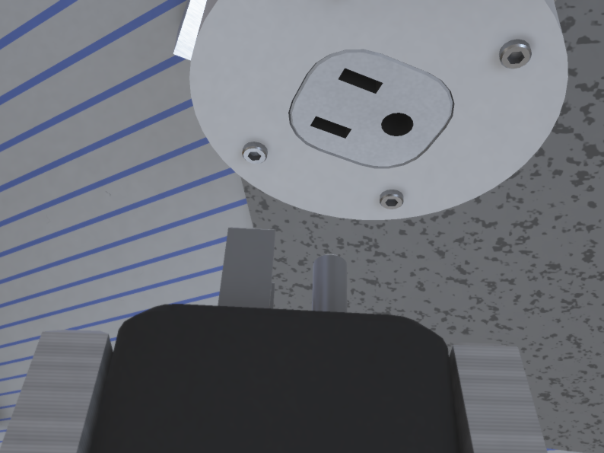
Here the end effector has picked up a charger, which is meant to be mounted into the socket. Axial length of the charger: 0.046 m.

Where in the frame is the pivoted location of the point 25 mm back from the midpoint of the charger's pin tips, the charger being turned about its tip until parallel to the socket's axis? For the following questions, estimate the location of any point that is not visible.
(270, 430)

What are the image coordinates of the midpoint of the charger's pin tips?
(289, 259)

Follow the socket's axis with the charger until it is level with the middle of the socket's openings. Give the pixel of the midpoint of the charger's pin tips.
(308, 74)

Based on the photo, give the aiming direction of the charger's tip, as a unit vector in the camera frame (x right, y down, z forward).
[0.04, -0.79, 0.62]

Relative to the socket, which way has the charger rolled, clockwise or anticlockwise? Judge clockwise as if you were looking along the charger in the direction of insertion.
anticlockwise

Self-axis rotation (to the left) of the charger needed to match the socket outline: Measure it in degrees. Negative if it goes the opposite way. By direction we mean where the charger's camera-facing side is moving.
-20.6

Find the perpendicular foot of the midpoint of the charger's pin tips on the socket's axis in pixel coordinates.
(366, 297)

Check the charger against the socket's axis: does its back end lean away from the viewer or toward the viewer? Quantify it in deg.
toward, 1.1°

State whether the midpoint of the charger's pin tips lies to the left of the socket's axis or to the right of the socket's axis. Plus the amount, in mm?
left, 12 mm

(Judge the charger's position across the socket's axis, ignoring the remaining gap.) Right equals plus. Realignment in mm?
12 mm

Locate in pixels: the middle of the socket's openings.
(369, 114)

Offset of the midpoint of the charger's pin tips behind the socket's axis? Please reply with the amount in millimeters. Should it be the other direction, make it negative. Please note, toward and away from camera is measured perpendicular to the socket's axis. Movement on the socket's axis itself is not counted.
-9

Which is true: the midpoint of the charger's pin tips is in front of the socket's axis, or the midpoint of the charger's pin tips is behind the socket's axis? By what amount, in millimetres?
in front, 9 mm
